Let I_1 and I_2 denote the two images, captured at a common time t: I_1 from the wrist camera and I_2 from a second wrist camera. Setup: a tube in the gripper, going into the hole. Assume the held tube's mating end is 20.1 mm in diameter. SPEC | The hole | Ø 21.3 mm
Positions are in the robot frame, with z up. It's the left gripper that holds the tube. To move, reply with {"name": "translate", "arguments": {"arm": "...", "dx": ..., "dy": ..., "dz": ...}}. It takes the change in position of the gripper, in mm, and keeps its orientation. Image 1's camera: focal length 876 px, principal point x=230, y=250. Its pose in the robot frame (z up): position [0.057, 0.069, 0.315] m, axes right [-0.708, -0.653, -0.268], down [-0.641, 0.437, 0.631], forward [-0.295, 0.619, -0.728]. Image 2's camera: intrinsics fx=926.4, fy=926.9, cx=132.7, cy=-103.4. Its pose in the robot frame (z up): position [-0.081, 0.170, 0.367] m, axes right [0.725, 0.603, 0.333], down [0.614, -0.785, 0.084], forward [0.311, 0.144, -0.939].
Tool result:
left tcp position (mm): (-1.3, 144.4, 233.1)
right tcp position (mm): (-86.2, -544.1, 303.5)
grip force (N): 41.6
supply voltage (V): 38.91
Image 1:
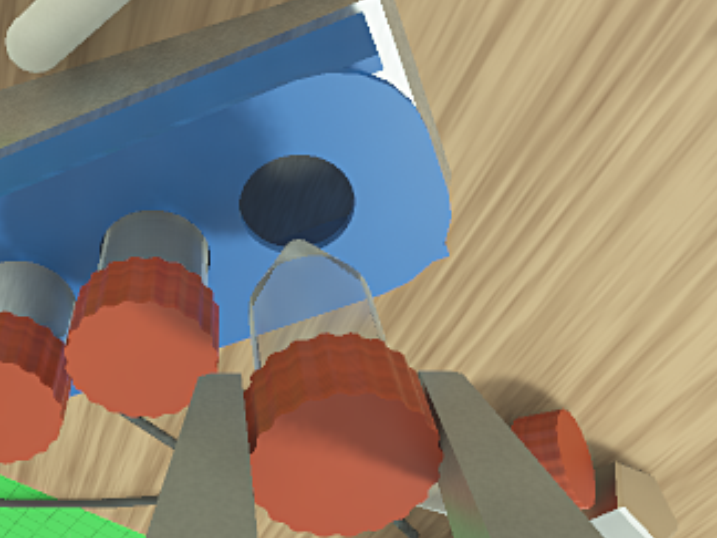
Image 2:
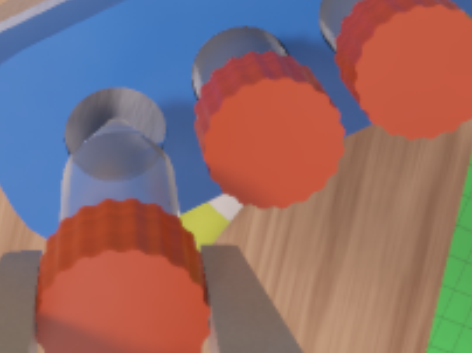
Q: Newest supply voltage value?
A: 38.91 V

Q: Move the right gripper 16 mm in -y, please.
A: {"name": "translate", "arguments": {"arm": "right", "dx": 0.0, "dy": -16.0, "dz": 0.0}}

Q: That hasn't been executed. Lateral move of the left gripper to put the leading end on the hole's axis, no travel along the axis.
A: {"name": "translate", "arguments": {"arm": "left", "dx": 3.4, "dy": -3.6, "dz": -0.6}}
